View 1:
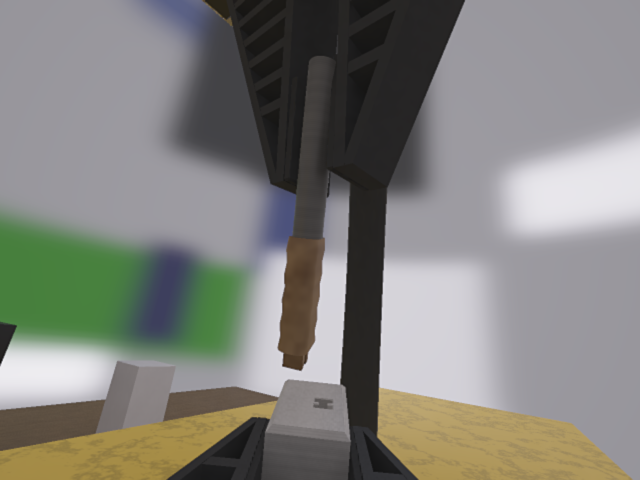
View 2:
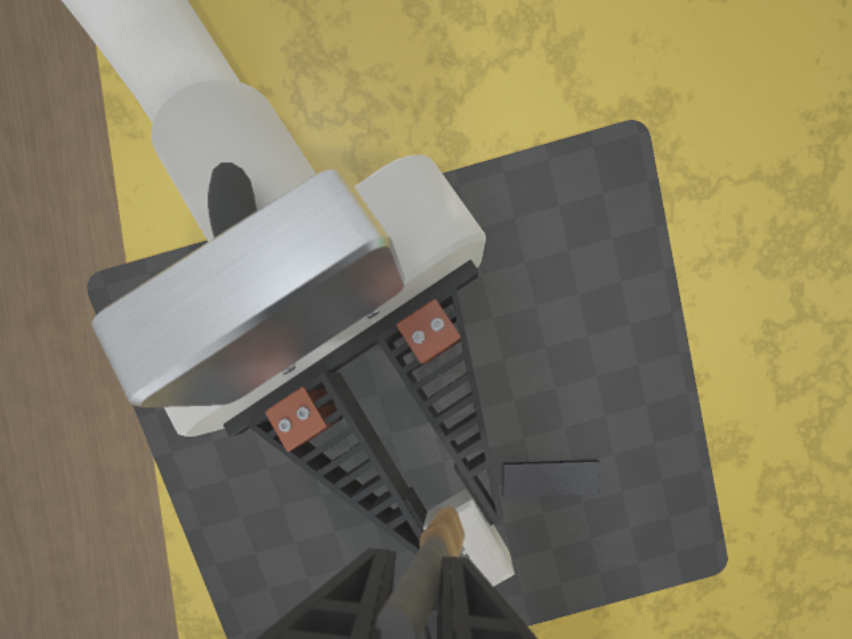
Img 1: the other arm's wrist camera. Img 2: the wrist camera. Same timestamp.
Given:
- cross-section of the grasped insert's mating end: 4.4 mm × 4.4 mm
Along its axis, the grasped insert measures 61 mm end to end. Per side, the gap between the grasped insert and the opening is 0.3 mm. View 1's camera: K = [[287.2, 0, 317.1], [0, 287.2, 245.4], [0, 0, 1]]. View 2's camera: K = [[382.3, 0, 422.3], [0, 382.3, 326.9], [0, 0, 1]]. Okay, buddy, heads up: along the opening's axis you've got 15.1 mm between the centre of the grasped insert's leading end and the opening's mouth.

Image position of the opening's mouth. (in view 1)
[323, 403]
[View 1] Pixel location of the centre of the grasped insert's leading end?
[295, 364]
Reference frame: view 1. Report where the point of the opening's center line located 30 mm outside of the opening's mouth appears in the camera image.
[332, 290]
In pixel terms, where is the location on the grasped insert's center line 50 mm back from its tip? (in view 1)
[318, 127]
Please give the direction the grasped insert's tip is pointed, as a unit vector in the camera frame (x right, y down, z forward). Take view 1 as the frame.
[-0.10, 0.99, 0.11]
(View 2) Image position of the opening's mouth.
[459, 555]
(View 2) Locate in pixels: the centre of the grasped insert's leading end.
[452, 521]
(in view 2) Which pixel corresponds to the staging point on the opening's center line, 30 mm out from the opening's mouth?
[458, 612]
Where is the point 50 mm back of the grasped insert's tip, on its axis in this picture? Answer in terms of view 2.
[413, 599]
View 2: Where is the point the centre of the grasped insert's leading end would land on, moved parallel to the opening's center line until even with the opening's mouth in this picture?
[453, 503]
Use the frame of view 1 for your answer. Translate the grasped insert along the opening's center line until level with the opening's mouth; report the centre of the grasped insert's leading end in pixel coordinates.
[289, 434]
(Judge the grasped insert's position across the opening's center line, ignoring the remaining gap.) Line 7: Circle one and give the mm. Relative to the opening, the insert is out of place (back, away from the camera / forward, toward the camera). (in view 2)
Forward, toward the camera, 16.3 mm
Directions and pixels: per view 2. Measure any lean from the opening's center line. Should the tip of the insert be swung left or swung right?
It should be swung left.
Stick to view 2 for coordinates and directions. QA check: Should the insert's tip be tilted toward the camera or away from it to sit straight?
The tip should be tilted 6° toward the camera.
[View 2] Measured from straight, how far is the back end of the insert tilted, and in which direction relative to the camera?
6°, toward the camera
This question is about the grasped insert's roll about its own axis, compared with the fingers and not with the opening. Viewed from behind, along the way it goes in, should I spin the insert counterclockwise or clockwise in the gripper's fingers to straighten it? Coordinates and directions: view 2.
clockwise
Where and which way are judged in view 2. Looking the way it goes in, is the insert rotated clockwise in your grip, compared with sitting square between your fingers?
No
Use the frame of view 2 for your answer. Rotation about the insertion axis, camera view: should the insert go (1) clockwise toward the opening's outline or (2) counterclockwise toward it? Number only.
2
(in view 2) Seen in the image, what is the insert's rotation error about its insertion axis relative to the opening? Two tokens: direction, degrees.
clockwise 11
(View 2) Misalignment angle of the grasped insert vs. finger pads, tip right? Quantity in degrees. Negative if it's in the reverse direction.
11
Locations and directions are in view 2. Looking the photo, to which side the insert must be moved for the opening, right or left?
Right
